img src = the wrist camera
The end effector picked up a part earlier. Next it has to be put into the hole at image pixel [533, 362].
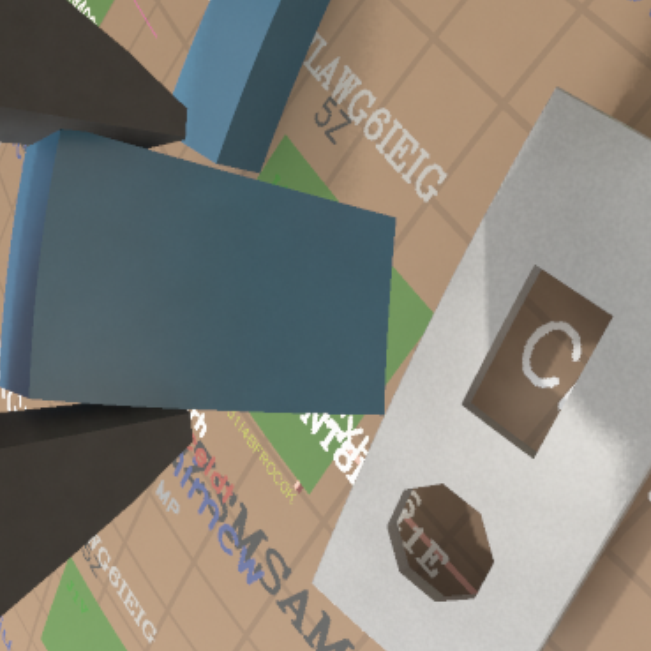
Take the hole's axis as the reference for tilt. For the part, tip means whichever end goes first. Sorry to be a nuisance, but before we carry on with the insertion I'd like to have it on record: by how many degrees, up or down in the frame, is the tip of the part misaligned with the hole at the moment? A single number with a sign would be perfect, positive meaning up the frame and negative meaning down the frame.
-6.4°

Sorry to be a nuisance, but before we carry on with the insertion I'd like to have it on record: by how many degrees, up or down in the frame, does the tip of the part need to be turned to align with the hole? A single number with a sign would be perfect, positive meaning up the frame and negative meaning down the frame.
+6.4°

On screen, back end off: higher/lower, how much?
Higher, 6.4°

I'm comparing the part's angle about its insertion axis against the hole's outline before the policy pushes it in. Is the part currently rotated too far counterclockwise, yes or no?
Yes.

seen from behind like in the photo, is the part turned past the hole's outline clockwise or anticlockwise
anticlockwise

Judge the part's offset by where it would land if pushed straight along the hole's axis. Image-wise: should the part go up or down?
Down

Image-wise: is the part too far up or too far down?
Too far up

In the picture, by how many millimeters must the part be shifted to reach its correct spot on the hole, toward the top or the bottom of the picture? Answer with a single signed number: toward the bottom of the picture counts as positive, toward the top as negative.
+8.3 mm

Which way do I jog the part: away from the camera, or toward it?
toward

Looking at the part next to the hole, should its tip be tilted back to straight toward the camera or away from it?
Its tip should be tilted back away from the camera.
